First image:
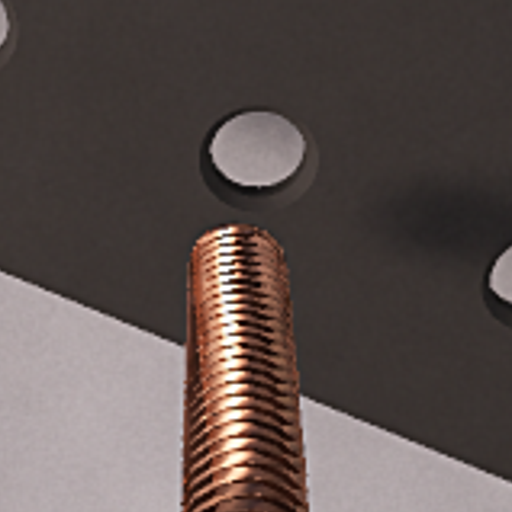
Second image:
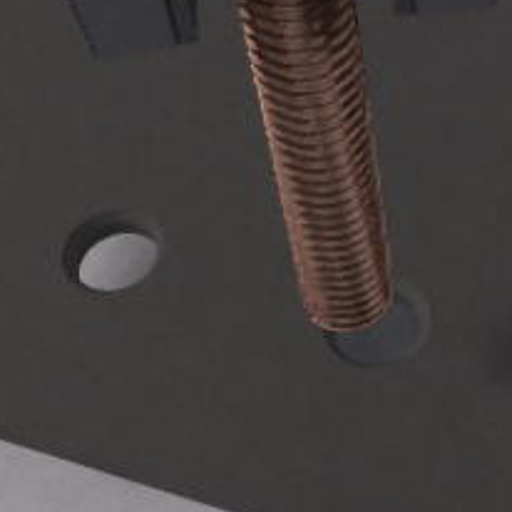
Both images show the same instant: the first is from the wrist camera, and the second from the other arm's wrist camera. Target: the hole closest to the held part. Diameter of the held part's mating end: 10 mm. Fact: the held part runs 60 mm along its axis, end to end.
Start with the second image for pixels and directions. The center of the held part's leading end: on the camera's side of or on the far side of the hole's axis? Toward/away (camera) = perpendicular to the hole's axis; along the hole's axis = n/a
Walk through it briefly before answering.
The second image: leading end at [348, 296], hole at [376, 320]
The first image: leading end at [237, 263], hole at [258, 160]
Let g be the gap along the axis, d the offset away from the second image's camera, and s the offset to the right in the second image
s ≈ -2.7 mm
In the second image it looks 3.0 mm out along the axis: 0.53 g + 0.84 d + 0.01 s = 3.0
In the first image it looks 10.3 mm out along the axis: 0.44 g - 0.9 d + 0.02 s = 10.3
Solving: g = 13.5 mm, d = -4.9 mm
Answer: camera's side
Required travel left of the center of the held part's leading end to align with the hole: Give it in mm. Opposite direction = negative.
-2.7
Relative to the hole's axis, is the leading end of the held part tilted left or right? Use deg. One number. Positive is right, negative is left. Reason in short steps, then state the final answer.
Leading end at [348, 296]
30 mm back along its center line: [317, 115]
If it were straight, that would be at [317, 116]
The difference has a component of 0.1 px right
At about 10.98 px/mm, that's 0.1 / 10.98 = 0.0 mm
Its tail end leans asin(0.0 / 30) = 0° that way
Answer: 0
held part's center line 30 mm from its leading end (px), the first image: [243, 453]
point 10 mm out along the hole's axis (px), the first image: [261, 203]
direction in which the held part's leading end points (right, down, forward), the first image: [0.04, -0.42, 0.91]
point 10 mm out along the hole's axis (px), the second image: [369, 273]
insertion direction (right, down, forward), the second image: [0.04, 0.67, 0.74]
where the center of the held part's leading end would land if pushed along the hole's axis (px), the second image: [359, 360]
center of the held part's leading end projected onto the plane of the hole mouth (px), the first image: [235, 201]
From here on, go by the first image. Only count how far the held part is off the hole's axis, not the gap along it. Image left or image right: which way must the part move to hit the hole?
Image right
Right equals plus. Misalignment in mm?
-2.7 mm
